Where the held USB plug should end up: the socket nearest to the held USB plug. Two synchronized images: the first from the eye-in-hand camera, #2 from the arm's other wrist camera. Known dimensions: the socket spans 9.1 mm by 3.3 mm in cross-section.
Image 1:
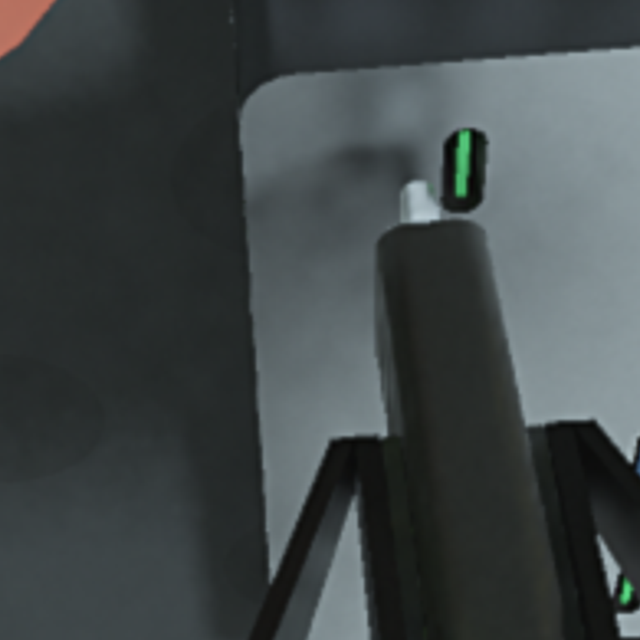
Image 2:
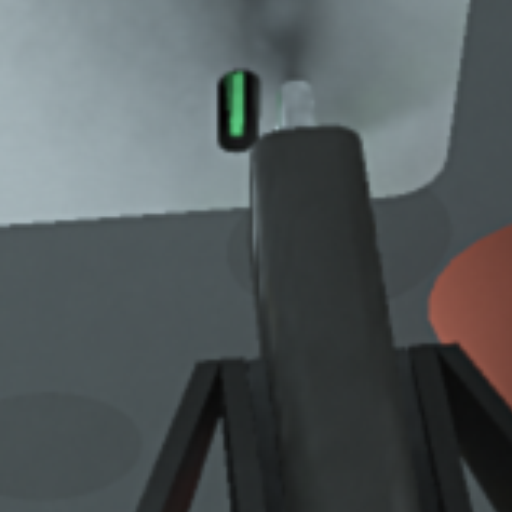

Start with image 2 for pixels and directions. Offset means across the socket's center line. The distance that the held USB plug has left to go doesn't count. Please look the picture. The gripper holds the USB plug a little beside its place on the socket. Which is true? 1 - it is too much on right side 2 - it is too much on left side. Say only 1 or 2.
1
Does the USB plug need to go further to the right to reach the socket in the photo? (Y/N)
N
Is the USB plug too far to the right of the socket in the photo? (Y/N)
Y
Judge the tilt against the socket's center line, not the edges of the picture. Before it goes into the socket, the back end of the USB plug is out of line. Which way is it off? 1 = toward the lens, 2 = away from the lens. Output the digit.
2
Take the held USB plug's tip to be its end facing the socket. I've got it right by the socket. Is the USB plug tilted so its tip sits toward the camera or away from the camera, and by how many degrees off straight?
Tip toward the camera, 2°
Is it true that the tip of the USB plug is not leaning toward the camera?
No
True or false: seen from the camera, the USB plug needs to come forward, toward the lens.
False
